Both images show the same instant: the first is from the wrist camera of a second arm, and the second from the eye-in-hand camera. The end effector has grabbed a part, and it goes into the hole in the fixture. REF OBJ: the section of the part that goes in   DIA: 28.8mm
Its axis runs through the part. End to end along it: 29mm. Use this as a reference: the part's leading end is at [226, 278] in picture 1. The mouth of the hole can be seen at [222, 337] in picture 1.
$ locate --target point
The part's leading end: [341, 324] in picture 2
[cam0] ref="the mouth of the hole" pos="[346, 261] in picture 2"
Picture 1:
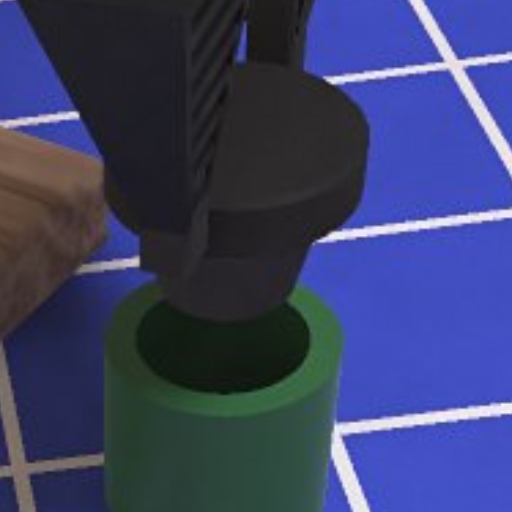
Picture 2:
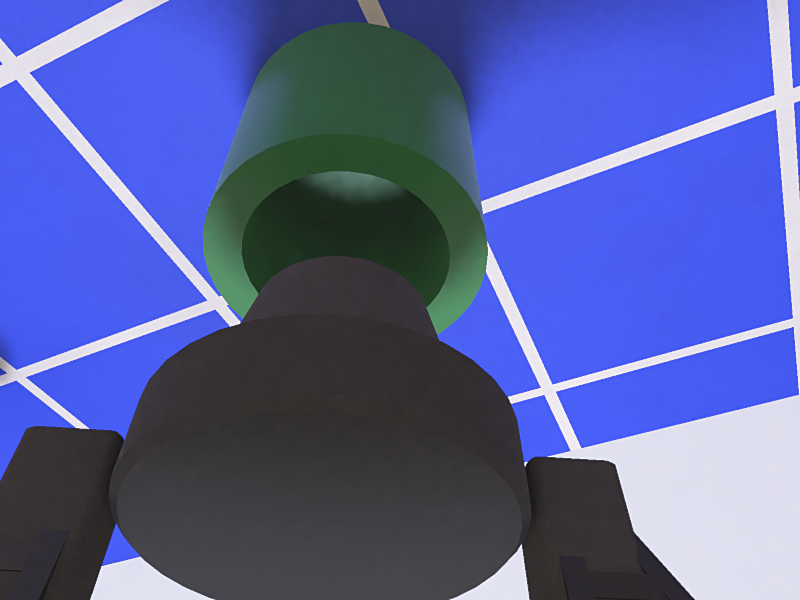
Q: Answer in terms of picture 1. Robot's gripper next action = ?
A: It's lined up and straight, so push it straight in.
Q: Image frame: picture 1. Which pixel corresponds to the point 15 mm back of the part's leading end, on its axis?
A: [230, 203]
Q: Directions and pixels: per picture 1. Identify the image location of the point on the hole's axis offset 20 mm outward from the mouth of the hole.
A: [227, 242]
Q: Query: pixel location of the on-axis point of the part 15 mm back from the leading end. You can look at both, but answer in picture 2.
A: [333, 418]
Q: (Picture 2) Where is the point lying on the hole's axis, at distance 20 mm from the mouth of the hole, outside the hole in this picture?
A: [336, 366]
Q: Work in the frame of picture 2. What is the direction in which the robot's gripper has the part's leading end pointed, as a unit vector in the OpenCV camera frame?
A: [0.00, -0.67, 0.74]
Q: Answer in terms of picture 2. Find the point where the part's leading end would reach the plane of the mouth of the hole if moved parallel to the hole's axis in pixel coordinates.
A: [347, 261]
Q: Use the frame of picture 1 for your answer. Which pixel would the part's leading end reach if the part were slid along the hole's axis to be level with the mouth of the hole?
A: [223, 337]
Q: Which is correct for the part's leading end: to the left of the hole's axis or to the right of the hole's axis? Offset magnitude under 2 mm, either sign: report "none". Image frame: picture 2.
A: none
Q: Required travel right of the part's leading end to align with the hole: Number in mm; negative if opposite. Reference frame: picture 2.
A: -0.1
